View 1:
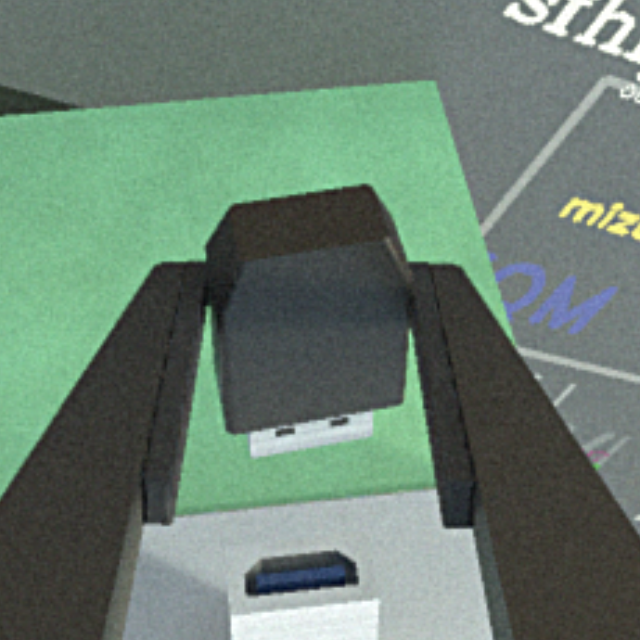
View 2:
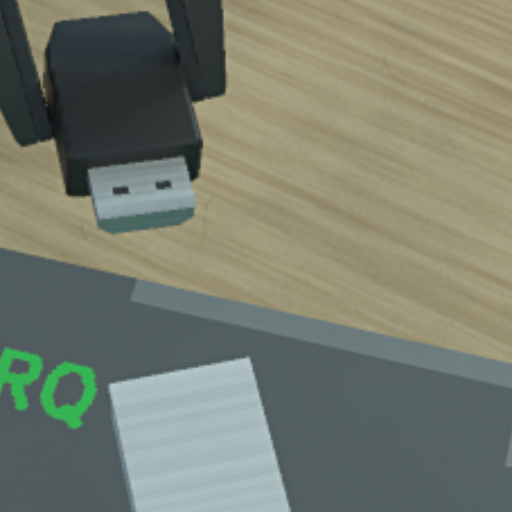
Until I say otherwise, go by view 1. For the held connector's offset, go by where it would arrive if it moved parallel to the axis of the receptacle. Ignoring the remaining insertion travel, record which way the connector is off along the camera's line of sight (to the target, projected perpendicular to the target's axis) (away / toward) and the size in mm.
Away, 1.8 mm

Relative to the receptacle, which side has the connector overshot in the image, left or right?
Right

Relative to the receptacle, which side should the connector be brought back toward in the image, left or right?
Left

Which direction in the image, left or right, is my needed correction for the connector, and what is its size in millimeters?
Left, 0.9 mm

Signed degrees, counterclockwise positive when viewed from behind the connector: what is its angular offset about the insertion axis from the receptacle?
+5

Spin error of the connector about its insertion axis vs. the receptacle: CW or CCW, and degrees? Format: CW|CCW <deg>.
CCW 5

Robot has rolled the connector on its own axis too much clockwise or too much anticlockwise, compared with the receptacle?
anticlockwise
